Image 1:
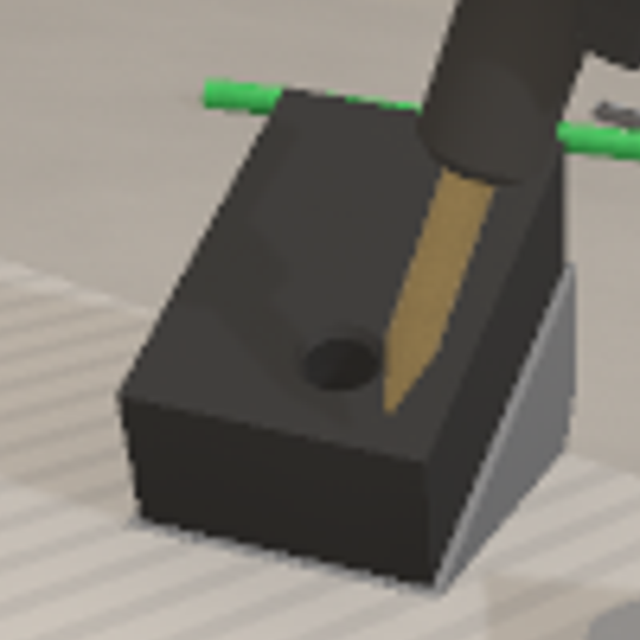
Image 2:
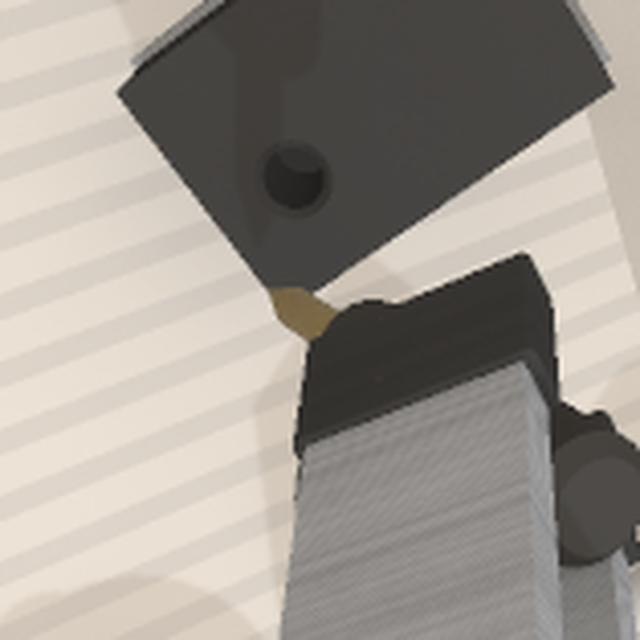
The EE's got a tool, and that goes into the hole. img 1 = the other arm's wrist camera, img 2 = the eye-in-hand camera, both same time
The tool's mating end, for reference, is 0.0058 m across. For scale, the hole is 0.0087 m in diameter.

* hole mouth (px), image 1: (339, 357)
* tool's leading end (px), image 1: (388, 410)
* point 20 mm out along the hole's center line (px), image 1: (328, 230)
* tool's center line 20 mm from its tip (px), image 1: (443, 253)
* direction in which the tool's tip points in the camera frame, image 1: [-0.28, 0.80, 0.54]
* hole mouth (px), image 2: (293, 180)
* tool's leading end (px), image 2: (271, 292)
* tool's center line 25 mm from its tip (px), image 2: (342, 339)
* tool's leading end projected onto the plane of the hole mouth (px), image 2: (274, 280)
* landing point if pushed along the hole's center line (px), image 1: (390, 442)

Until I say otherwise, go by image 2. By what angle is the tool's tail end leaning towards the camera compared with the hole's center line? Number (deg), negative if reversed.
12

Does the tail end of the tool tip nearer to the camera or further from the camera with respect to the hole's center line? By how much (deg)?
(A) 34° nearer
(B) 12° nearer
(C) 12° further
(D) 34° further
B

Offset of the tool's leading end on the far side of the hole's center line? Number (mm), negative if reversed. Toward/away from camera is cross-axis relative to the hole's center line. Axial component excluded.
15

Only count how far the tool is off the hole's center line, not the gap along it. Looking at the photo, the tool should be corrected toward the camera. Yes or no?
Yes

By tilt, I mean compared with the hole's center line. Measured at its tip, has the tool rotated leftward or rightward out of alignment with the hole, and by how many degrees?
Leftward, 24°

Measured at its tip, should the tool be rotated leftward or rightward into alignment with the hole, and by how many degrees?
Rightward, 24°

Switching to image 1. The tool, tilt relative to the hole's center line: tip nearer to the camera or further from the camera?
nearer

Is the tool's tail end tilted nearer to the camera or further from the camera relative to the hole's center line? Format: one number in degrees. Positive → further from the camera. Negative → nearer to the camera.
18

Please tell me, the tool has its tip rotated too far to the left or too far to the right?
Too far to the left.

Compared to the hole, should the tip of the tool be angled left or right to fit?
Right.
